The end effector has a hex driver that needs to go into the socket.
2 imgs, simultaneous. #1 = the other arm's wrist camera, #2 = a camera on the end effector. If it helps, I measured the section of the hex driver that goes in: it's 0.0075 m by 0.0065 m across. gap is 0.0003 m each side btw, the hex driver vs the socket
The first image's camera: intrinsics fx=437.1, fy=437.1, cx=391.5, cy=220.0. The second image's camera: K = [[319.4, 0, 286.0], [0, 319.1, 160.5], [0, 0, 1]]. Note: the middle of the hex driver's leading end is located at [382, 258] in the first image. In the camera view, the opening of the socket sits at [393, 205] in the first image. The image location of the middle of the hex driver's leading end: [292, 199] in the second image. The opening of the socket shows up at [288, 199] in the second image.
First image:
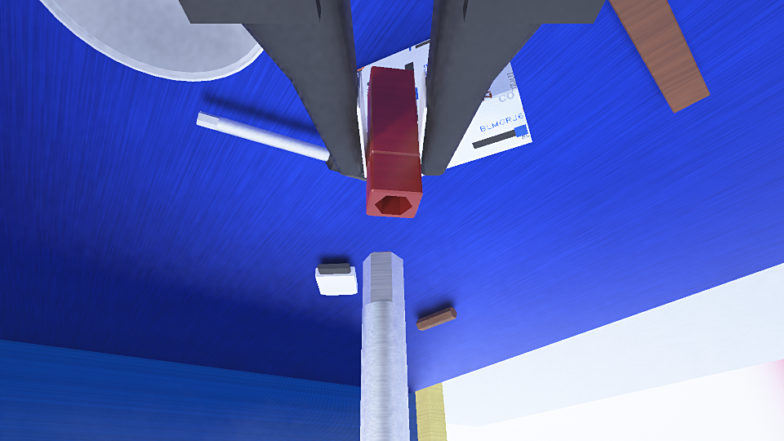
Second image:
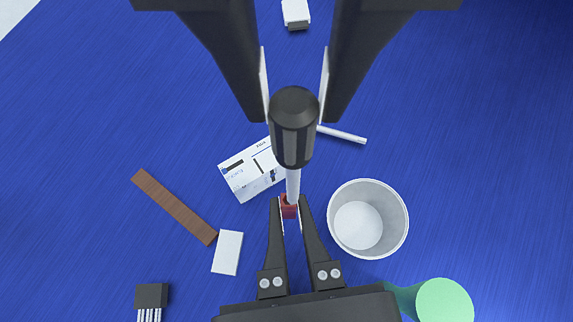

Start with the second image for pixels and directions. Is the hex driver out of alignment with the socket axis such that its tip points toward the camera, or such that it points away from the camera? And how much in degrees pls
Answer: 0°

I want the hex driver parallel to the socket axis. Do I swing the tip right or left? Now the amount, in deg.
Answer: 0°

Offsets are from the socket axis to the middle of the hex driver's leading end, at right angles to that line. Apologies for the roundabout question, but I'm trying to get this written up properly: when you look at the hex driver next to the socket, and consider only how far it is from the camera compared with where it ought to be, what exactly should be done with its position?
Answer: Move it farther from the camera

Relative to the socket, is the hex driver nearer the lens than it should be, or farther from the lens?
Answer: Nearer

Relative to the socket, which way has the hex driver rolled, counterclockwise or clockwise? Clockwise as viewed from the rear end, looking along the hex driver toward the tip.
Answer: Counterclockwise
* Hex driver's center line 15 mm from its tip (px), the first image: [383, 337]
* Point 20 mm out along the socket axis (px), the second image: [288, 191]
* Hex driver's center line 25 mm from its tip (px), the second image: [292, 187]
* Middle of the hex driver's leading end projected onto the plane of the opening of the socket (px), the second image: [292, 205]
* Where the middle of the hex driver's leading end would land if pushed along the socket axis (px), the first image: [382, 194]
